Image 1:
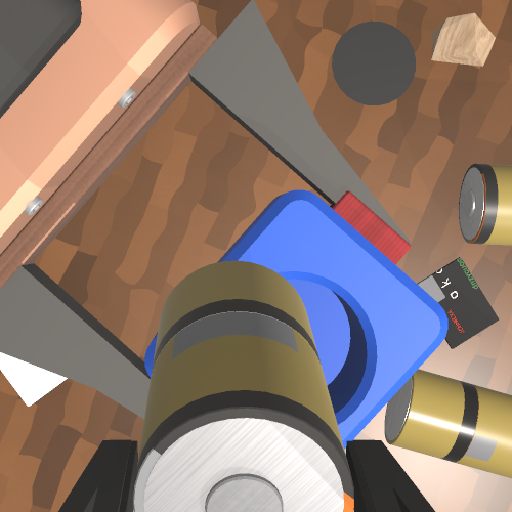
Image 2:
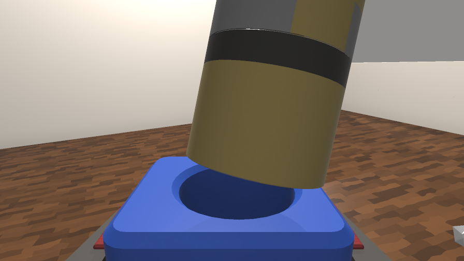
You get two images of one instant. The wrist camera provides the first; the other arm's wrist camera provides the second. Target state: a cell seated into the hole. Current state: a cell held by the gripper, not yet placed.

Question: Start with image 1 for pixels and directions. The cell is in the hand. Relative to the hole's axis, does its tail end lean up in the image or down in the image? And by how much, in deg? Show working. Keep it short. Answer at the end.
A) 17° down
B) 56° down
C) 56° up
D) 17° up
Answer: Tip at (233, 330)
50 mm back along its center line: (241, 462)
If it were straight, that would be at (235, 377)
The difference has a component of 88.3 px down in the image
At about 6.19 px/mm, that's 88.3 / 6.19 = 14.3 mm
Its tail end leans asin(14.3 / 50) = 17° that way, so its tip points up in the image
=> A

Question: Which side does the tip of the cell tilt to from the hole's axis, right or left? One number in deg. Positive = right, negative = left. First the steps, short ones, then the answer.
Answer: Tip at (233, 330)
50 mm back along its center line: (241, 462)
If it were straight, that would be at (235, 377)
The difference has a component of 6.7 px right
At about 6.27 px/mm, that's 6.7 / 6.27 = 1.1 mm
Its tail end leans asin(1.1 / 50) = 1° that way, so its tip points left
=> -1

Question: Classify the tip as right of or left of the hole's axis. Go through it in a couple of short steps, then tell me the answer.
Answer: Tip at (233, 330), hole at (292, 355)
Gap along the axis ≈ 11.5 mm
Pushed straight in, it lands at (233, 322)
Its miss has a component of 59.1 px left
Scale that way ≈ 4.26 px/mm
Offset = 59.1 / 4.26 = 13.9 mm
=> left

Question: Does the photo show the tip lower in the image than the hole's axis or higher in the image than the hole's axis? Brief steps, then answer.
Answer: Tip at (233, 330), hole at (292, 355)
Gap along the axis ≈ 11.5 mm
Pushed straight in, it lands at (233, 322)
Its miss has a component of 32.1 px up in the image
Scale that way ≈ 4.22 px/mm
Offset = 32.1 / 4.22 = 7.6 mm
=> higher
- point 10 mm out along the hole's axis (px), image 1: (296, 363)
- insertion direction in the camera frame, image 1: [0.02, -0.05, 1.00]
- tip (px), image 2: (253, 167)
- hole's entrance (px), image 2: (236, 182)
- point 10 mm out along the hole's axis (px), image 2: (236, 151)
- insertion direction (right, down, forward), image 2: [0.00, 0.97, 0.25]
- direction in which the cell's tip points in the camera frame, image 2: [-0.20, 0.98, 0.04]
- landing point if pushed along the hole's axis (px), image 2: (252, 209)

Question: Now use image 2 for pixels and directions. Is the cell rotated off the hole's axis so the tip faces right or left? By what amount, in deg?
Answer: left, 11°

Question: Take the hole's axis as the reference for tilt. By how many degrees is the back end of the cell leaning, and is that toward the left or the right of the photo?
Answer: 11°, toward the right.
